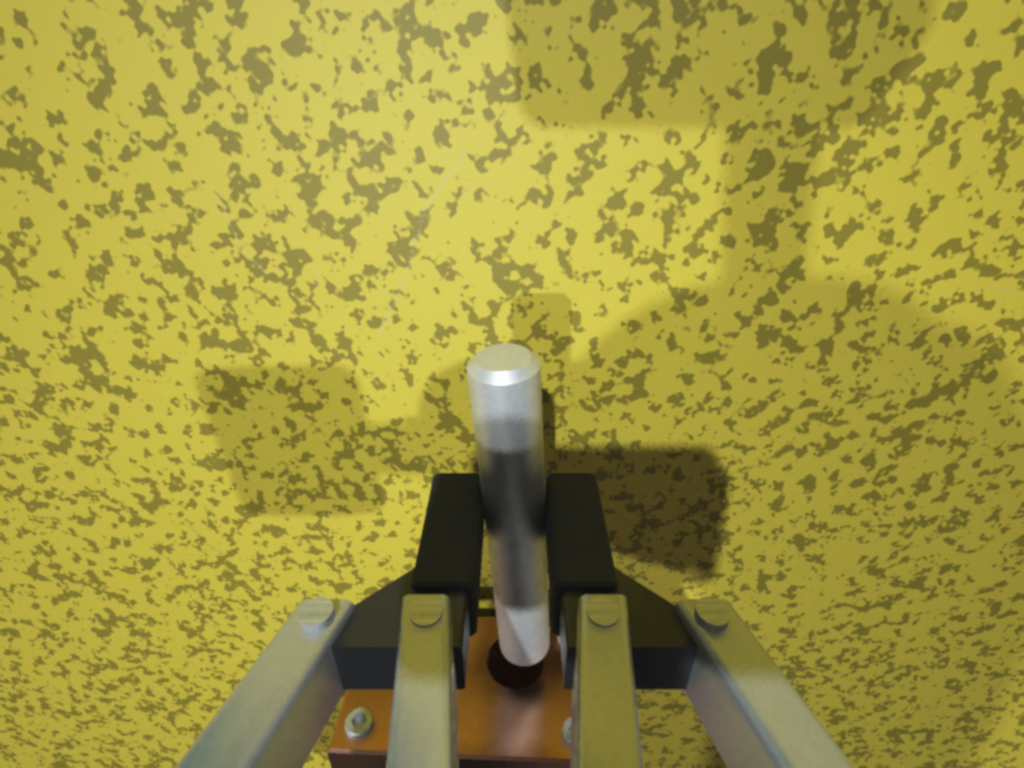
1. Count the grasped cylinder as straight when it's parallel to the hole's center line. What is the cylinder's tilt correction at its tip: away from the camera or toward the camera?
The tip needs 4° toward the camera.
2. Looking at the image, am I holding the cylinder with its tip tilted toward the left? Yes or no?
No
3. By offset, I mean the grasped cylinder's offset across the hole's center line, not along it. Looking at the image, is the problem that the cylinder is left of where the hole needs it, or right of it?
It's right of it.
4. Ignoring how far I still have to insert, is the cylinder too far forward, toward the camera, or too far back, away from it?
It's too far forward.
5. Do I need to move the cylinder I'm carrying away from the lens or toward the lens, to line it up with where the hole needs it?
I need to move it away from the lens.
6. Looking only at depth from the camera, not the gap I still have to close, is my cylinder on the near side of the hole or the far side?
It's on the near side.
